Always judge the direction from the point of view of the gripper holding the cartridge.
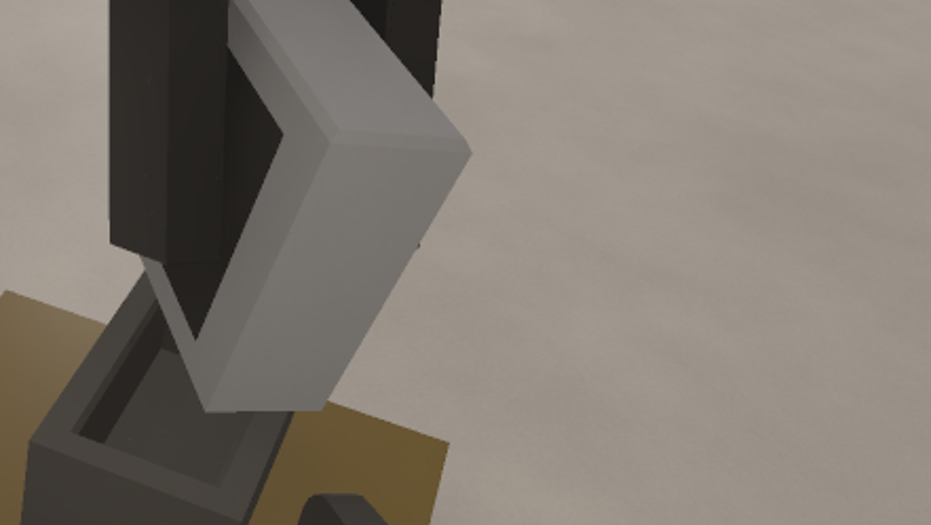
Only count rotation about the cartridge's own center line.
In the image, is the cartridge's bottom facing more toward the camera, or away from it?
Away
